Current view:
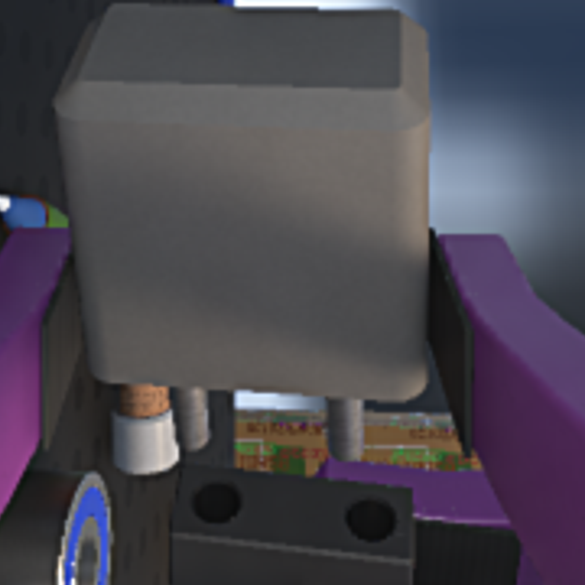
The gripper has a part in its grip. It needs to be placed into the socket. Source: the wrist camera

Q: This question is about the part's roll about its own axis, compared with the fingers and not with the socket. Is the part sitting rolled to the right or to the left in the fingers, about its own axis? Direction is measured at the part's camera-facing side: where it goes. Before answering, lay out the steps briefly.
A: Across its leading end, its midline runs from x=175, y=437 to x=362, y=451
Square in the fingers, that would run from x=174, y=446 to x=362, y=442
So it's rolled about 6° to the left
=> Left
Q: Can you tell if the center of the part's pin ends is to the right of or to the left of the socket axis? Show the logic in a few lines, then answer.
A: Leading end at x=268, y=444, socket at x=292, y=509
Gap along the axis ≈ 7.4 mm
Pushed straight in, it lands at x=267, y=487
Its miss has a component of 25.7 px to the left
Scale that way ≈ 8.05 px/mm
Offset = 25.7 / 8.05 = 3.2 mm
=> Left
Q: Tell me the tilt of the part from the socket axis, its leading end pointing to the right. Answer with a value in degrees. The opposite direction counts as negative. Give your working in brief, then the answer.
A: Leading end at x=268, y=444
50 mm back along its center line: x=248, y=102
If it were straight, that would be at x=272, y=104
The difference has a component of 24.4 px to the left
At about 9.29 px/mm, that's 24.4 / 9.29 = 2.6 mm
Its rear end leans asin(2.6 / 50) = 3° that way, so its leading end points to the right
=> 3
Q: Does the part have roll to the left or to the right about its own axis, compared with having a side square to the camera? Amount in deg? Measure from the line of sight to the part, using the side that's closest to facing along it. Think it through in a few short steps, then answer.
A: Across its leading end, its midline runs from x=175, y=437 to x=362, y=451
Square to the camera, that would run from x=174, y=449 to x=362, y=439
So it's rolled about 9° to the left
=> Left, 9 deg
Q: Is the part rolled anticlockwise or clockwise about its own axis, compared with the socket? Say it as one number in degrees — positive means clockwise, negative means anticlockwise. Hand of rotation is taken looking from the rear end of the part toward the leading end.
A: 0
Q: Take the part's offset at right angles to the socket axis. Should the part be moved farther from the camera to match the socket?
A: No
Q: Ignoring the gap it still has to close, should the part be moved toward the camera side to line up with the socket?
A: Yes
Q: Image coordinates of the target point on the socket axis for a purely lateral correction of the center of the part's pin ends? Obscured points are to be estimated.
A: x=293, y=465
